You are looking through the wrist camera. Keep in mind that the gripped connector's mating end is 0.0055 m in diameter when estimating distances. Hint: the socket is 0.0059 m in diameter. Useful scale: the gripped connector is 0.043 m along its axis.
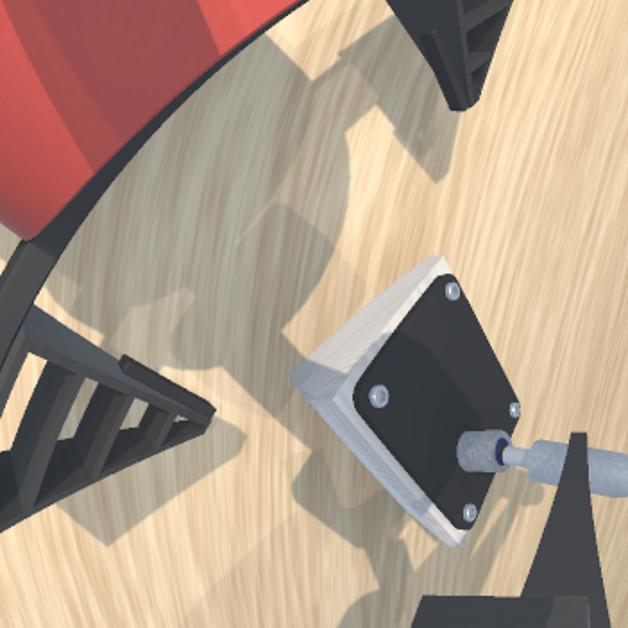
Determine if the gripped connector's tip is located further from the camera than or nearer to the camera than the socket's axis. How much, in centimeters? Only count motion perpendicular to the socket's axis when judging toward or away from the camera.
further, 0.11 cm
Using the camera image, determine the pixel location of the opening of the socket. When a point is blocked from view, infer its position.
(502,451)
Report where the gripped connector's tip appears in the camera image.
(505,454)
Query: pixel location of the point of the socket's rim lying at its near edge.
(496,451)
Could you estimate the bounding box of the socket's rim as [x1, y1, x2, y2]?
[496, 441, 507, 461]
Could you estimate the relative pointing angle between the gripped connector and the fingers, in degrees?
67°
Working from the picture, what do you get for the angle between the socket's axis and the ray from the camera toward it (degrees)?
59°
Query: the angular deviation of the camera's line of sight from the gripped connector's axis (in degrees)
58°
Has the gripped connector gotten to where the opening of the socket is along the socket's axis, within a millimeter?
yes
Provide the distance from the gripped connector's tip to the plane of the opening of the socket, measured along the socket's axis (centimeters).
0.04 cm
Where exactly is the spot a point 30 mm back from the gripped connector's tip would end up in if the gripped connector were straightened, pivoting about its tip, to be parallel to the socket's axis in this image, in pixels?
(601,457)
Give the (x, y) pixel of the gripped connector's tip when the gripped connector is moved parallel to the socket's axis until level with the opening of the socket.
(504,454)
